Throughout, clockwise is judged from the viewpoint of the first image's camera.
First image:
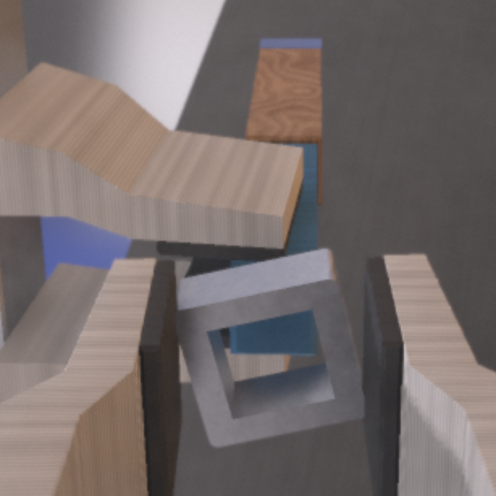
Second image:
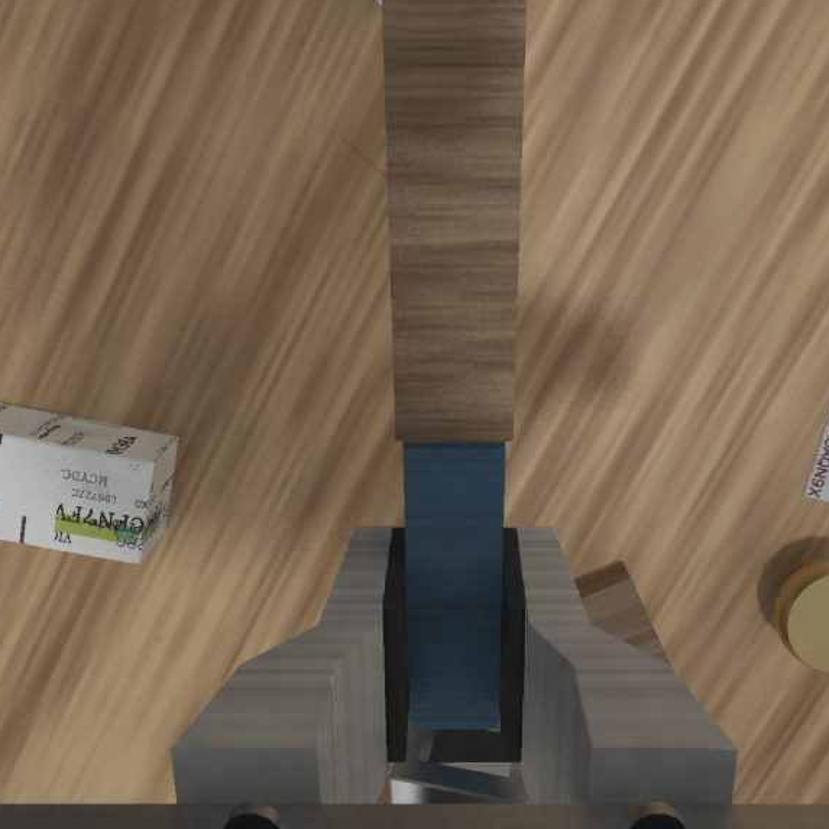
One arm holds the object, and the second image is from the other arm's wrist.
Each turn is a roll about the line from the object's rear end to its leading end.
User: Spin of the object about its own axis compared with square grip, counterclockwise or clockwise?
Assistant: Counterclockwise

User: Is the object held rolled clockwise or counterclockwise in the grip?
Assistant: Counterclockwise
